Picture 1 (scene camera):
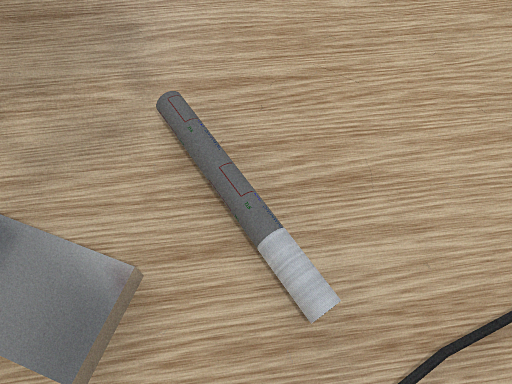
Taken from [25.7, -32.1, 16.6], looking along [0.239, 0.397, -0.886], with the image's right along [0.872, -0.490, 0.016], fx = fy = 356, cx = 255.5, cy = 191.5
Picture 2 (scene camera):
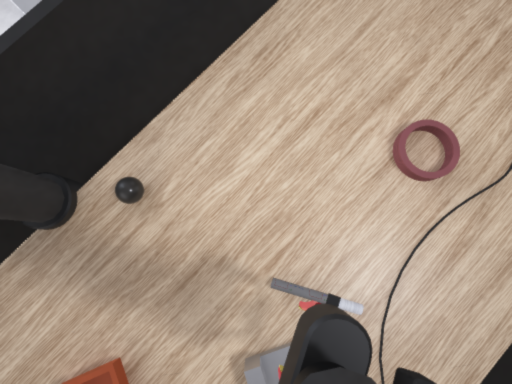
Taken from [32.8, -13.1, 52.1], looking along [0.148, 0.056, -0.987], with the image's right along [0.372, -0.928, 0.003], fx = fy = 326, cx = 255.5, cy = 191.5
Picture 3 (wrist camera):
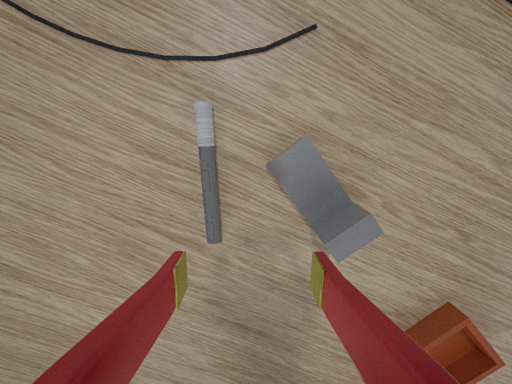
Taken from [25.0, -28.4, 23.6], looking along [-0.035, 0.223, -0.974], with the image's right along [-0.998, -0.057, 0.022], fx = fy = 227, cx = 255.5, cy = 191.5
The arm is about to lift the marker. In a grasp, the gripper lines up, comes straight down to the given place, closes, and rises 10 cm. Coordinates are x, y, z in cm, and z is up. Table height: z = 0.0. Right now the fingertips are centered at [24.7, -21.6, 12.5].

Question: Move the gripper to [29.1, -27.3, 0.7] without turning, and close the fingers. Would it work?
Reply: Yes

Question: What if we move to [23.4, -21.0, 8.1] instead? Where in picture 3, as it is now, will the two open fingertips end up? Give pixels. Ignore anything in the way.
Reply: [222, 243] and [312, 244]

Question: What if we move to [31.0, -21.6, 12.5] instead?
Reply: [67, 264] and [195, 264]
